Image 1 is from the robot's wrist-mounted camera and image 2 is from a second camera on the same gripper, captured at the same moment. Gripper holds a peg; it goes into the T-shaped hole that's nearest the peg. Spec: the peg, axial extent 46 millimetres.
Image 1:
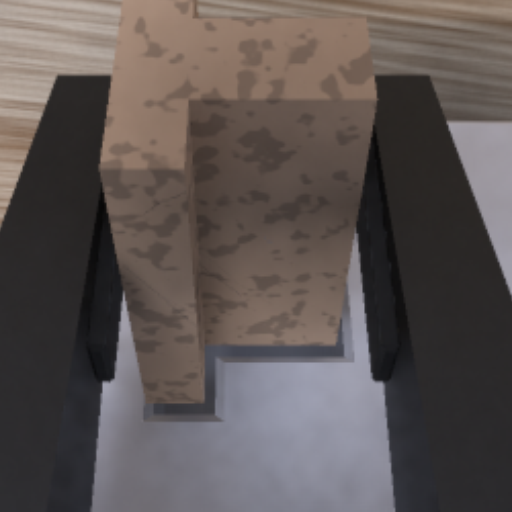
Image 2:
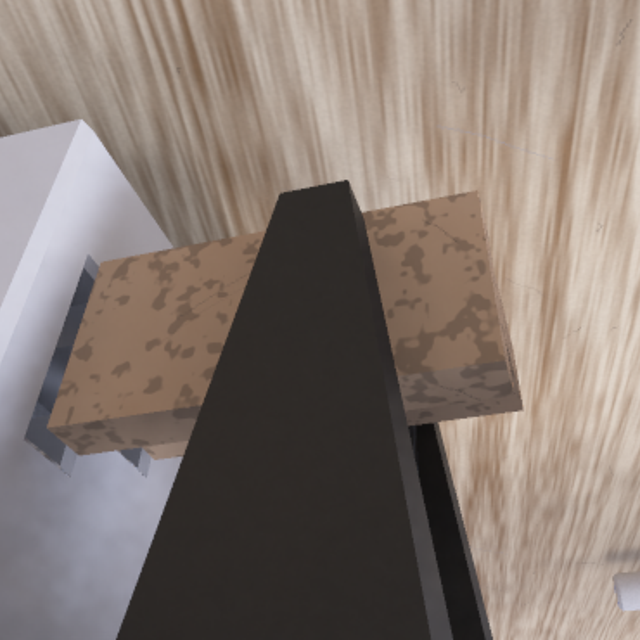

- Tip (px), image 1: [243, 307]
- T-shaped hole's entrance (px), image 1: [250, 313]
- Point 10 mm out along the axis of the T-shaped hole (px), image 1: [251, 273]
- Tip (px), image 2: [122, 385]
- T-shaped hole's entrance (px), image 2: [111, 390]
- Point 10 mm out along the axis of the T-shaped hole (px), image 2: [187, 378]
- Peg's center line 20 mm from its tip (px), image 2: [280, 361]
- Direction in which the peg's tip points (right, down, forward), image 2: [-0.96, 0.20, 0.18]
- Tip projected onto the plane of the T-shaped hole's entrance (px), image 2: [107, 388]
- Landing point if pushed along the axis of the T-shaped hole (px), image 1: [243, 315]
